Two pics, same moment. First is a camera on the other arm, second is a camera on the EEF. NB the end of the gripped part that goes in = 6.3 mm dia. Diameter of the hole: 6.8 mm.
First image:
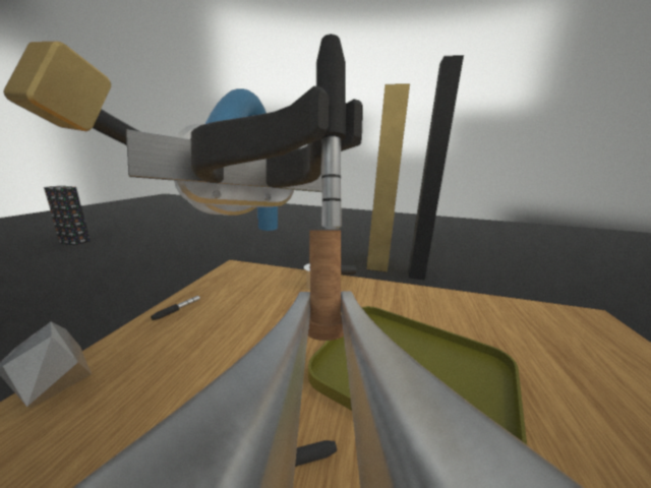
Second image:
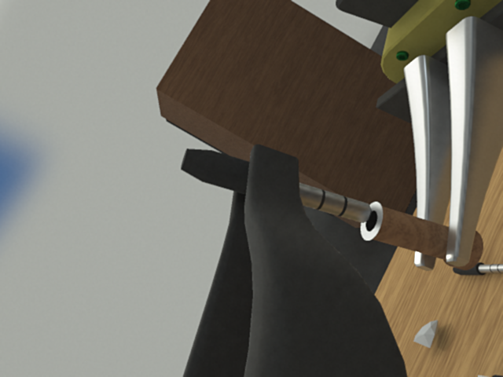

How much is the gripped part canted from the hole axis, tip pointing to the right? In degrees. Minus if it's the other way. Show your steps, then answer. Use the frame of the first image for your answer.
Tip at (331, 229)
50 mm back along its center line: (330, 73)
If it were straight, that would be at (330, 73)
The difference has a component of 0.0 px to the right
At about 3.11 px/mm, that's 0.0 / 3.11 = 0.0 mm
Its tail end leans asin(0.0 / 50) = 0° that way
Answer: 0
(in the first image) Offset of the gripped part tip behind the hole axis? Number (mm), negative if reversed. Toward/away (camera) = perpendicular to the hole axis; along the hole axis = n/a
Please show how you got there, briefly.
The first image: tip at (331, 229), hole at (325, 230)
The second image: tip at (367, 214), hole at (371, 221)
Let g be the gap along the axis, d the offset away from the first image's camera, and s the offset to the right in the first image
s ≈ 2.2 mm
In the first image it looks 0.3 mm out along the axis: 1.0 g + 0.01 d = 0.3
In the second image it looks -1.8 mm across the axis (down is positive): 0.95 d + 0.33 s = -1.8
Solving: g = 0.3 mm, d = -2.7 mm
Answer: -2.7
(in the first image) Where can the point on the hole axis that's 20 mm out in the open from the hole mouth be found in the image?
(324, 171)
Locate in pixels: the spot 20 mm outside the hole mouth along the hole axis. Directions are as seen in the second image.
(313, 203)
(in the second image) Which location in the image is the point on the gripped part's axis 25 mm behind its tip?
(295, 192)
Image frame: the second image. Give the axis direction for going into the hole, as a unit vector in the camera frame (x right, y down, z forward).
[0.93, 0.28, 0.22]
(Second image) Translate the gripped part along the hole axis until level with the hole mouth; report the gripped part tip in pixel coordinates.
(368, 214)
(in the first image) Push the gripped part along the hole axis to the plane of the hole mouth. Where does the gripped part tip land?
(331, 230)
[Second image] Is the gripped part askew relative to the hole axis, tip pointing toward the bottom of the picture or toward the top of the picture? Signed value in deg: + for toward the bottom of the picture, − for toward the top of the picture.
0
